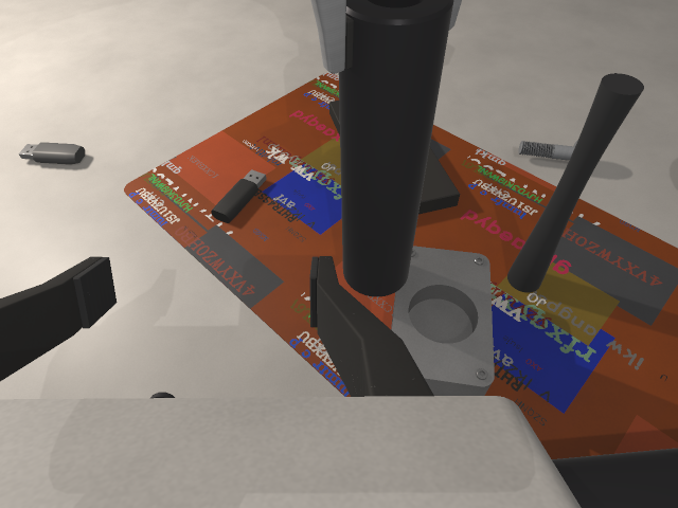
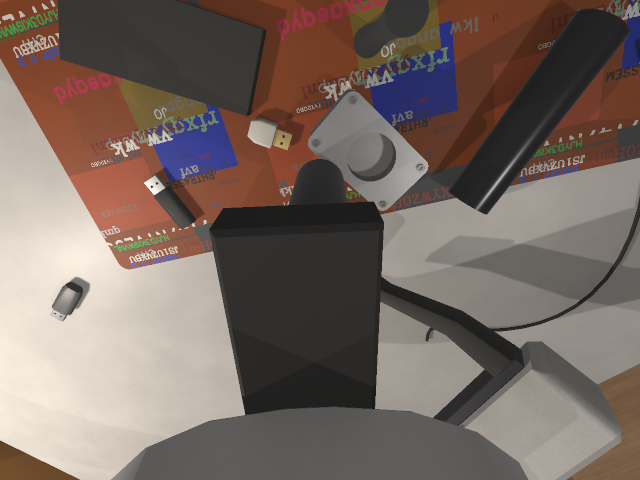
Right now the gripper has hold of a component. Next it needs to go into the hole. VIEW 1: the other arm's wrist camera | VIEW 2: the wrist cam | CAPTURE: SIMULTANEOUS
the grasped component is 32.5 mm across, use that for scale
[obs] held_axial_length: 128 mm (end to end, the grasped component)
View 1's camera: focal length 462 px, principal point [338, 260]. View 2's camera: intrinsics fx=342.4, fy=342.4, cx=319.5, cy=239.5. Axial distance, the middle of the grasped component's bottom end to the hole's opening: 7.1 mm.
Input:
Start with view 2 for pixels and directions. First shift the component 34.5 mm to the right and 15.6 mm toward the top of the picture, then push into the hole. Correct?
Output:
Yes. It's already straight, so go ahead.
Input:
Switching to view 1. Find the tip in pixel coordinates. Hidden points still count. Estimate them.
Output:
[375, 269]
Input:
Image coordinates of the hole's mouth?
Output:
[443, 312]
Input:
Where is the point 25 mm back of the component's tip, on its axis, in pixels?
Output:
[378, 236]
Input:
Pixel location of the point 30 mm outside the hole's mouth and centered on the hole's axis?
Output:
[454, 275]
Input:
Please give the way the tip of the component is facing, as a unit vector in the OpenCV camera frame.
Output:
[0.02, 0.62, 0.79]
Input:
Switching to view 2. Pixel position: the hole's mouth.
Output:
[371, 157]
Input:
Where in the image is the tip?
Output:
[319, 183]
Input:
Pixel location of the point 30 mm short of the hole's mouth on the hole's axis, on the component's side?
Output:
[377, 169]
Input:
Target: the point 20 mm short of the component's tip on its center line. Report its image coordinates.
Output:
[319, 192]
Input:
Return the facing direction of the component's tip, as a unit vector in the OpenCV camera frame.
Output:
[0.02, -0.44, 0.90]
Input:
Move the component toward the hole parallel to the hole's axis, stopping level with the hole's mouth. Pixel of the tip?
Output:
[320, 180]
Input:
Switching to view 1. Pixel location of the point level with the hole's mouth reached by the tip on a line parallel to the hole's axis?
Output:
[375, 278]
